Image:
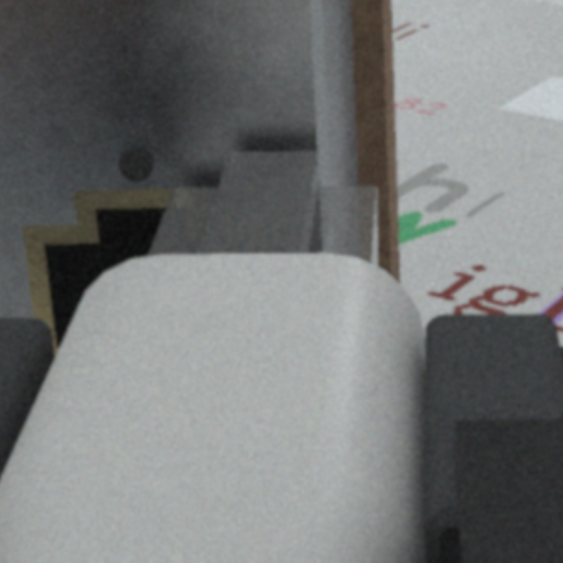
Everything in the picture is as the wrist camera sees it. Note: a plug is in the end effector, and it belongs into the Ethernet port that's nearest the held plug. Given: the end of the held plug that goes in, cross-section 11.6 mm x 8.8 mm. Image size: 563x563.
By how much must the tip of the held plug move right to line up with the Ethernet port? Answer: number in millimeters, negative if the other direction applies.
-6.4

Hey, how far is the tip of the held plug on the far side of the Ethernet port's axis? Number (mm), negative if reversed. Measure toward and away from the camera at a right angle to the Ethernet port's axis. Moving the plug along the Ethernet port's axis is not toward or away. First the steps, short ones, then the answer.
Leading end at [278, 237], Ethernet port at [149, 294]
Gap along the axis ≈ 1.7 mm
Pushed straight in, it lands at [280, 225]
Its miss has a component of 101.3 px to the near side
Scale that way ≈ 15.04 px/mm
Offset = 101.3 / 15.04 = 6.7 mm
So: -6.7

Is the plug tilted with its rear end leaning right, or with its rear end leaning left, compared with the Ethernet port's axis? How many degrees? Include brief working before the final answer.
Leading end at [278, 237]
30 mm back along its center line: [212, 556]
If it were straight, that would be at [212, 556]
The difference has a component of 0.0 px right
At about 25.18 px/mm, that's 0.0 / 25.18 = 0.0 mm
Its rear end leans asin(0.0 / 30) = 0° that way
So: 0°
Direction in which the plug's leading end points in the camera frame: [0.01, -0.34, 0.94]
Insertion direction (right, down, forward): [0.01, -0.34, 0.94]
